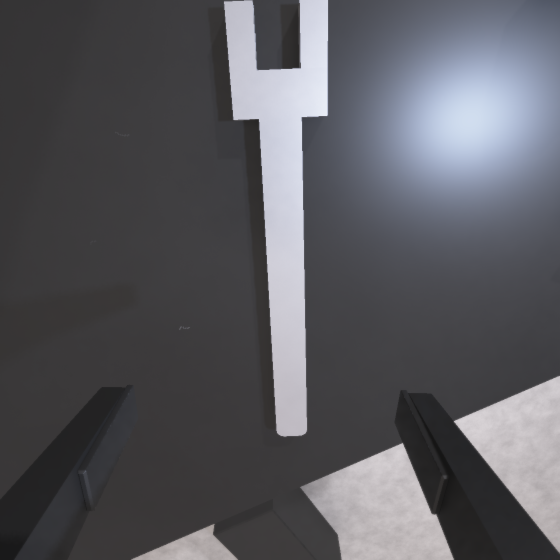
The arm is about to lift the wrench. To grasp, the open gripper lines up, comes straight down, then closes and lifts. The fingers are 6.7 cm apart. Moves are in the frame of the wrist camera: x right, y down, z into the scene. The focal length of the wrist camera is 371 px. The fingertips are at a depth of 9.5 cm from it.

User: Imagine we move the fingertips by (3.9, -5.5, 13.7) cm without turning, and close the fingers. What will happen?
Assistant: A finger hits the wrench on the way in.

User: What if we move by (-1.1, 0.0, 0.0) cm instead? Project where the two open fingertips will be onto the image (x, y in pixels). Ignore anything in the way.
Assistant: (93, 401) and (354, 405)

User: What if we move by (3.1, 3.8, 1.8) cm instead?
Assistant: (260, 505) and (476, 507)

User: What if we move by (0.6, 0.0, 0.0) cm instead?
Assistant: (159, 399) and (419, 404)

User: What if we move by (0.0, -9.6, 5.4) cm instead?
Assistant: (188, 117) and (354, 123)

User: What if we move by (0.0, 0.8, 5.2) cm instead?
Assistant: (187, 379) and (356, 382)

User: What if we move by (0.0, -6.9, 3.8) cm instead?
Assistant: (177, 172) and (364, 178)
